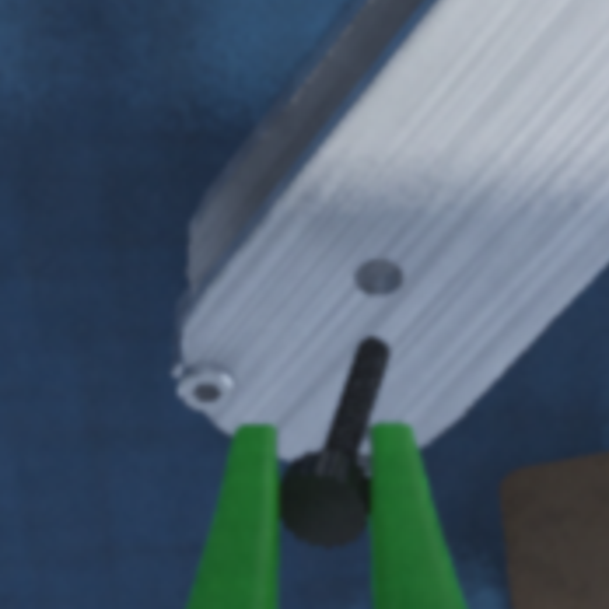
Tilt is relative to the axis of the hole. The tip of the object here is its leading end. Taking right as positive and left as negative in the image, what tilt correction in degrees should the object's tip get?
-12°

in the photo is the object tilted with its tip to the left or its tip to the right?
right

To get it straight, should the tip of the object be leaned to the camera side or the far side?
Lean it 8° to the camera side.

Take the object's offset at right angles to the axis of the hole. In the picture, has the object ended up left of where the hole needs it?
Yes

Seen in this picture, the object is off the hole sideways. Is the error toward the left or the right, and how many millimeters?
Toward the left, 1 mm

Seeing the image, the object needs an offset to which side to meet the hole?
The right

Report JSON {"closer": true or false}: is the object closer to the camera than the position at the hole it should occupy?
{"closer": false}

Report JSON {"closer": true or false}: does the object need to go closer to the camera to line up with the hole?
{"closer": true}
